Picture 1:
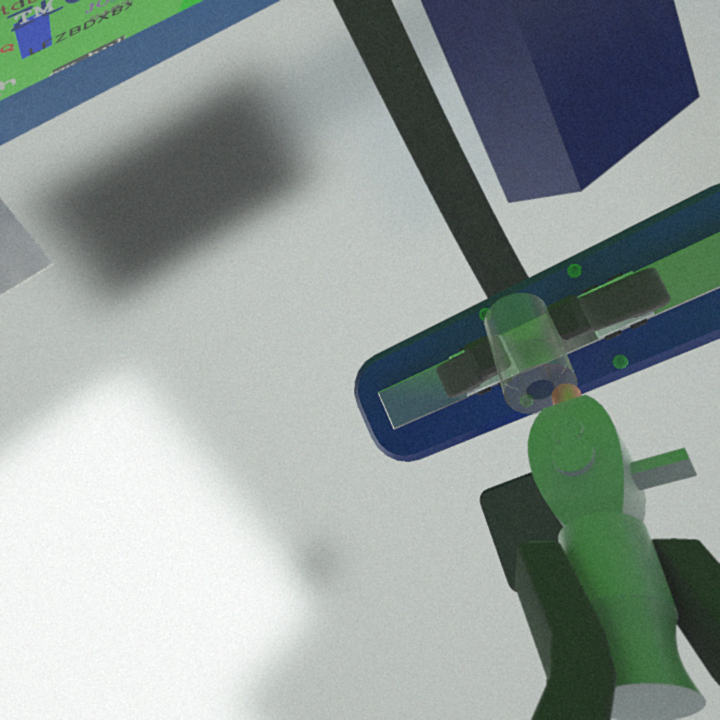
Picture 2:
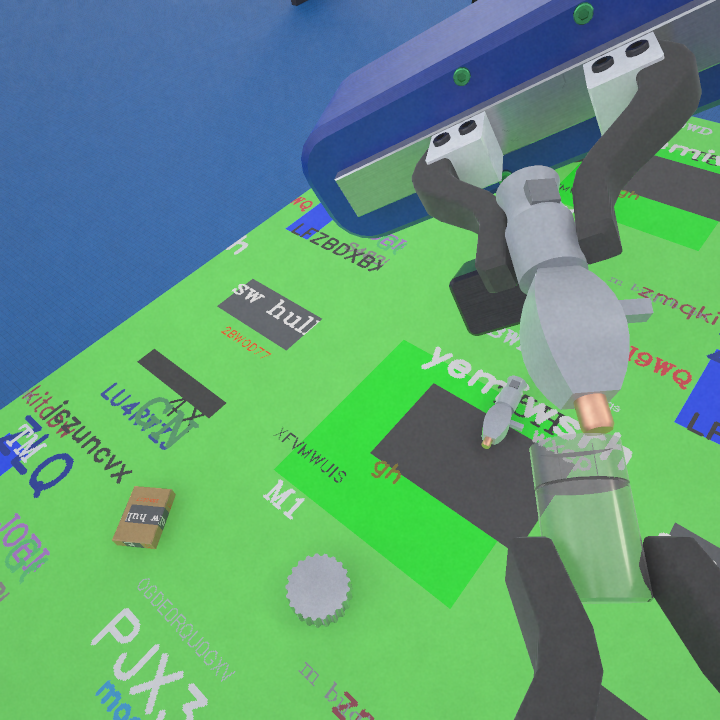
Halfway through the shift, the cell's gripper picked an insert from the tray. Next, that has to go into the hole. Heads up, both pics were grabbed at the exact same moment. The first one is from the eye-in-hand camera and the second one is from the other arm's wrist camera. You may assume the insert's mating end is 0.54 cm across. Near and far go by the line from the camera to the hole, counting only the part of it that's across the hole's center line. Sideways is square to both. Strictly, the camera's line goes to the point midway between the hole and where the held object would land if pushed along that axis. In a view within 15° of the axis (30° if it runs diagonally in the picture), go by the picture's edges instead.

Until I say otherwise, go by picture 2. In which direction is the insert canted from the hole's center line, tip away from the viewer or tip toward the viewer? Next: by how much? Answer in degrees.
Toward, 1.4 deg

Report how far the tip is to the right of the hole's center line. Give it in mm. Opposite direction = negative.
+4.2

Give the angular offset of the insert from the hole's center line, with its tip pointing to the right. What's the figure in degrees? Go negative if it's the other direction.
+5.2

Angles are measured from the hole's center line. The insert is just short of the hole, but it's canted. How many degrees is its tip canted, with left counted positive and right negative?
-5.2°
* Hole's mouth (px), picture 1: [540, 389]
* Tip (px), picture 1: [565, 391]
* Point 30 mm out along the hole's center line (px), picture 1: [585, 519]
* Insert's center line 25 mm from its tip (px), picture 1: [592, 498]
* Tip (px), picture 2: [598, 431]
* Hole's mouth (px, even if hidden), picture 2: [574, 446]
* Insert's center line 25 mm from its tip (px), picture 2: [562, 307]
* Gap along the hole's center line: 2.3 mm
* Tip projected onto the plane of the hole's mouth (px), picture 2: [601, 444]
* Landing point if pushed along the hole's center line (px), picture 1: [561, 383]

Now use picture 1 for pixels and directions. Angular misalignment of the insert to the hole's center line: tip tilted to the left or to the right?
Right

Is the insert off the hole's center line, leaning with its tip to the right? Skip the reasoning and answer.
Yes

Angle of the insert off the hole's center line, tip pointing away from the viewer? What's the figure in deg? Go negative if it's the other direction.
+2.6

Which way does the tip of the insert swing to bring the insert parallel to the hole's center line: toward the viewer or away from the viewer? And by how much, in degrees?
Toward, 2.6 deg

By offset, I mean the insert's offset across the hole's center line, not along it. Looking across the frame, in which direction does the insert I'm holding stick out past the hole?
To the right.
